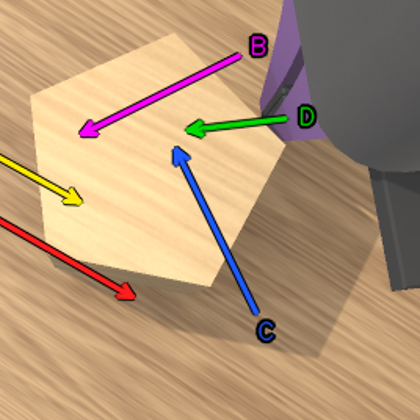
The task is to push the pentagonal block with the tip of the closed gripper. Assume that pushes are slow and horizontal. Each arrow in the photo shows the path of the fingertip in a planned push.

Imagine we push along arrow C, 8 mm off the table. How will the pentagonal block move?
It slides, and turns counterclockwise by about 35° (seen from above).
